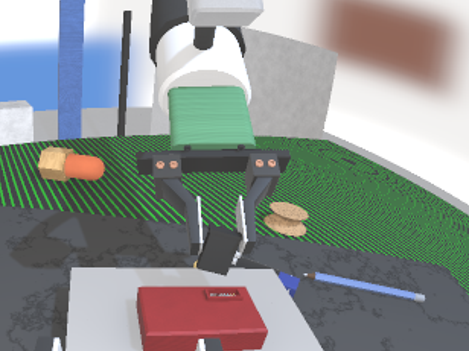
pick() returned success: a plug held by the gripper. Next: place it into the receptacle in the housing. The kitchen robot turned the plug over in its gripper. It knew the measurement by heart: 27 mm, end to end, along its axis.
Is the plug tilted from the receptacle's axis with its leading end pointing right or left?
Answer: left
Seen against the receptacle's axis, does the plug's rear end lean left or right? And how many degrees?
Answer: 8° right
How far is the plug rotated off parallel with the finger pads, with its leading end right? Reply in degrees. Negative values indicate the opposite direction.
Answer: -17
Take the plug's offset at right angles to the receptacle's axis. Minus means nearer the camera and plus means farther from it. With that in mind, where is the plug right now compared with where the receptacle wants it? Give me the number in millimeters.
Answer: +10.7 mm
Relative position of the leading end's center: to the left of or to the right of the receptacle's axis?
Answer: left
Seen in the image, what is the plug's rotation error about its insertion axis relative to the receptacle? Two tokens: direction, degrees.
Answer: clockwise 9
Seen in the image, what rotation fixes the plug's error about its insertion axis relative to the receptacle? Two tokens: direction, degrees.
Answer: anticlockwise 9
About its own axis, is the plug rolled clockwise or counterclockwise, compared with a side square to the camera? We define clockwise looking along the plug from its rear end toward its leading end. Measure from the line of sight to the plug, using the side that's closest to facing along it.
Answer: counterclockwise
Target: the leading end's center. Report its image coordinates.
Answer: (211, 269)
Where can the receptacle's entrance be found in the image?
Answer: (223, 292)
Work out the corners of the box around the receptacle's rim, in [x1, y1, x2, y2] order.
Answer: [207, 288, 240, 296]
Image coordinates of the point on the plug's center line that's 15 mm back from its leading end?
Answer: (219, 248)
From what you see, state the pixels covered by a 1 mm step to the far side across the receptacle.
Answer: 1.0
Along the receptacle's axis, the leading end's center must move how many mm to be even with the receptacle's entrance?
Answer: 6.5 mm
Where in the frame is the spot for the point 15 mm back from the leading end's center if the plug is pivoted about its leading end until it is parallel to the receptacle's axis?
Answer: (215, 248)
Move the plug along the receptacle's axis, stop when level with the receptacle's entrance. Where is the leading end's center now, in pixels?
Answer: (209, 278)
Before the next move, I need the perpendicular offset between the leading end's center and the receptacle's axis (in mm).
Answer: 15.0
